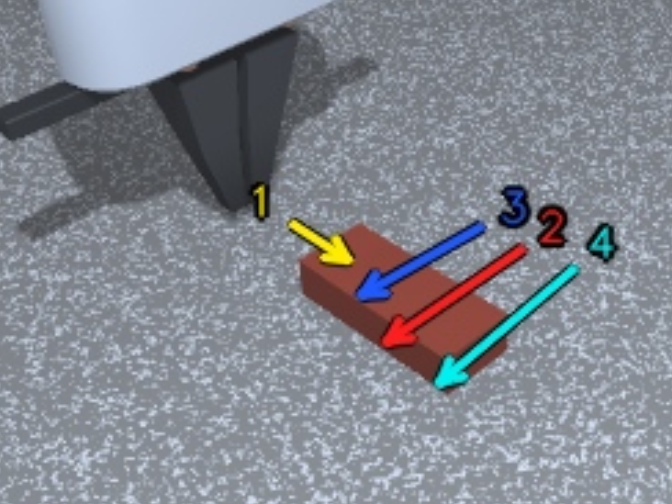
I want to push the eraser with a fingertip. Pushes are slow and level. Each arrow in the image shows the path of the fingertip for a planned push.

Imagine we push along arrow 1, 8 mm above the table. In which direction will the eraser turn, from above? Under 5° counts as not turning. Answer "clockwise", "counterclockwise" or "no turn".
no turn
